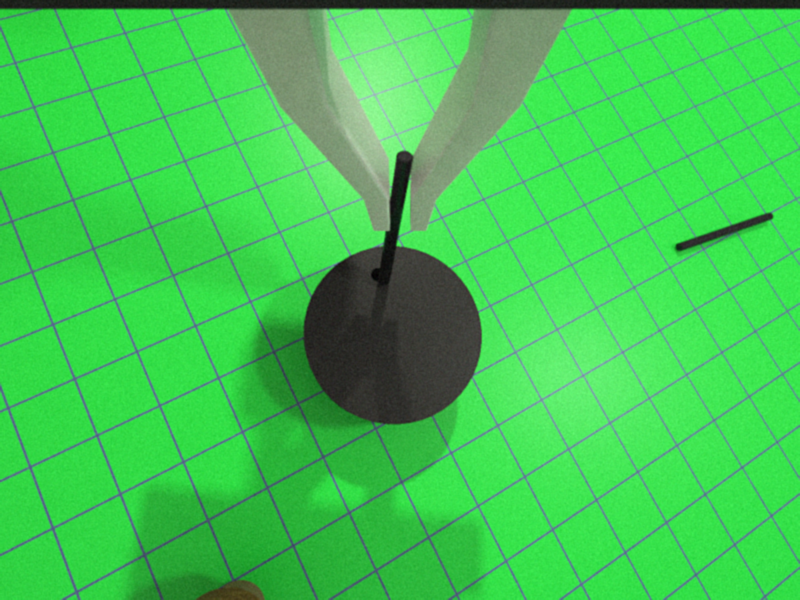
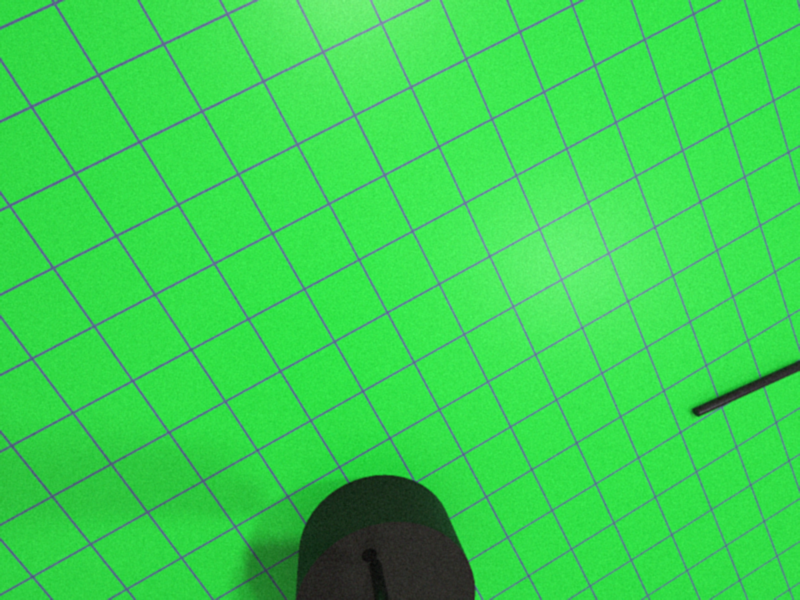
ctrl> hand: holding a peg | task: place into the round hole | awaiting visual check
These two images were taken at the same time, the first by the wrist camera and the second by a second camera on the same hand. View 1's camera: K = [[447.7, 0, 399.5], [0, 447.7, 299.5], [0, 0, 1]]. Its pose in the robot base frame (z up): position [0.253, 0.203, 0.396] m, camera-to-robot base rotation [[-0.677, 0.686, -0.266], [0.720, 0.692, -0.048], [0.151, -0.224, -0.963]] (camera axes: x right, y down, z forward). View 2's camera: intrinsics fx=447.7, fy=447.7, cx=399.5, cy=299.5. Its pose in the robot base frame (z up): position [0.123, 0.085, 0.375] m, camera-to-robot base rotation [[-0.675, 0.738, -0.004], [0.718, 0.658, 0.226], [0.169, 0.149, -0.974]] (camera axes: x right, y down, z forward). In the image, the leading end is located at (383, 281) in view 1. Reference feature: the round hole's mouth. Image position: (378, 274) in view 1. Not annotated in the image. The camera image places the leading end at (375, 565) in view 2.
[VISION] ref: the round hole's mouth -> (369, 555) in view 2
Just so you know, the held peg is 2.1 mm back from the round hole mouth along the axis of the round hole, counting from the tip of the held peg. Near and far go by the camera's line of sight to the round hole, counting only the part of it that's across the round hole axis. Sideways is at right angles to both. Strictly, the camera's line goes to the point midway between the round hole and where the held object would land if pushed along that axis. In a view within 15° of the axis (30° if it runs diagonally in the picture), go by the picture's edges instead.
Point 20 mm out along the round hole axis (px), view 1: (383, 259)
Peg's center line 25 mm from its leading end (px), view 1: (390, 244)
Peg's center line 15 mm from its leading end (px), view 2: (379, 585)
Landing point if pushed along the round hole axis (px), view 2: (374, 561)
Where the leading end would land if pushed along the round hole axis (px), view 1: (383, 282)
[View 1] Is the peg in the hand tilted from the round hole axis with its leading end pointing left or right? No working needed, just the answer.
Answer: Right
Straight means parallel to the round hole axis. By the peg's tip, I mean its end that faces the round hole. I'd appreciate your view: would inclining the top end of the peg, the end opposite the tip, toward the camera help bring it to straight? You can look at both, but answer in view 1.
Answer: Yes
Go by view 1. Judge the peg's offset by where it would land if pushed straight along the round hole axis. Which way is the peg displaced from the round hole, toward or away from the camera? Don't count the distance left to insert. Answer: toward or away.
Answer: toward
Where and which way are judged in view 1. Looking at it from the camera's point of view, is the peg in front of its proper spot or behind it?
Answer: front
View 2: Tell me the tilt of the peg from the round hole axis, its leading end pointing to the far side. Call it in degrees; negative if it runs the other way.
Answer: 16
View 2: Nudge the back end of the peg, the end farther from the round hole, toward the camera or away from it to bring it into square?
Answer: Away from it
